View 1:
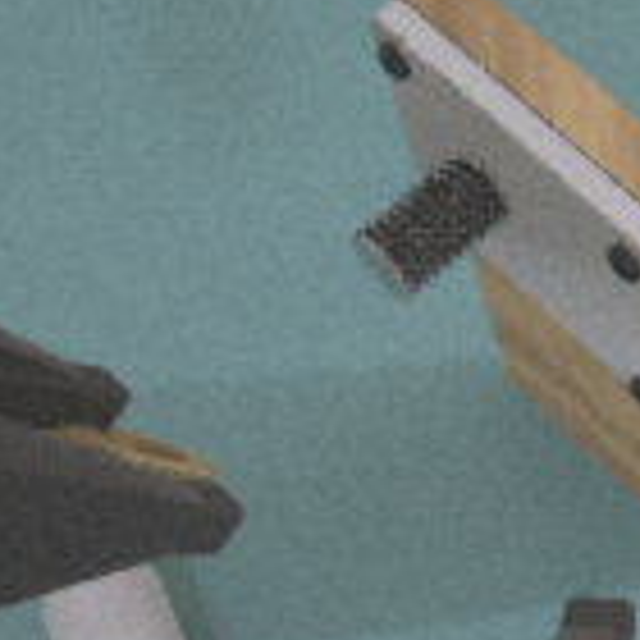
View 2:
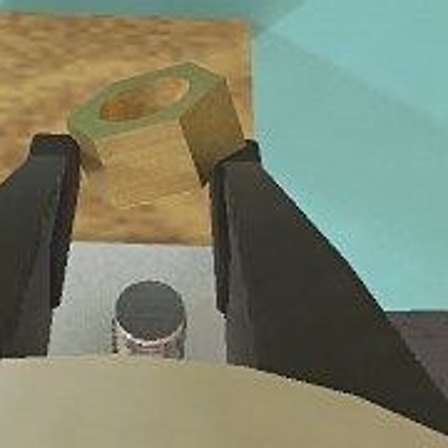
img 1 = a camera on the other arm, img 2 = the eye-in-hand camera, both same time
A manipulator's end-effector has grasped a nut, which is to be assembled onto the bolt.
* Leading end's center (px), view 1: (139, 444)
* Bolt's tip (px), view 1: (378, 269)
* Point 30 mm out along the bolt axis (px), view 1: (203, 411)
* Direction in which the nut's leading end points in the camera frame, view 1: [0.33, -0.94, -0.11]
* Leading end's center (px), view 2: (167, 166)
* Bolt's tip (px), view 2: (149, 310)
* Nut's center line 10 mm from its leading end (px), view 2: (143, 100)
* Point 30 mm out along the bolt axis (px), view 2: (154, 199)
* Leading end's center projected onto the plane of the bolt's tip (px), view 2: (159, 316)
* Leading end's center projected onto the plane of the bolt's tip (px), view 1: (369, 258)
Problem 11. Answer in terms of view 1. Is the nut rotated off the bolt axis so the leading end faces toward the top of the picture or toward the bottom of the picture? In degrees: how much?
32° up
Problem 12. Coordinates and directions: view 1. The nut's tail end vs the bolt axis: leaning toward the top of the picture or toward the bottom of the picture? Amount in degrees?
32° down
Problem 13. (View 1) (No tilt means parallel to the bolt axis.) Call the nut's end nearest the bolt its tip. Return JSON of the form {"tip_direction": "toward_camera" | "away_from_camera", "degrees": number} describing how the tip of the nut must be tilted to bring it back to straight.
{"tip_direction": "away_from_camera", "degrees": 13}
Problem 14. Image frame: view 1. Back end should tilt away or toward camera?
toward
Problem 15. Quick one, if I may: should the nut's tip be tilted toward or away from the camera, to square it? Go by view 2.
Away
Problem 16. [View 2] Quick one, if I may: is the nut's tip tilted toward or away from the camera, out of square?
Toward
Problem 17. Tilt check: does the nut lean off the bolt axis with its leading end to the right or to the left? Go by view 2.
Right
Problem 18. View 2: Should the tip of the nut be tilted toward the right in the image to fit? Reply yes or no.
no
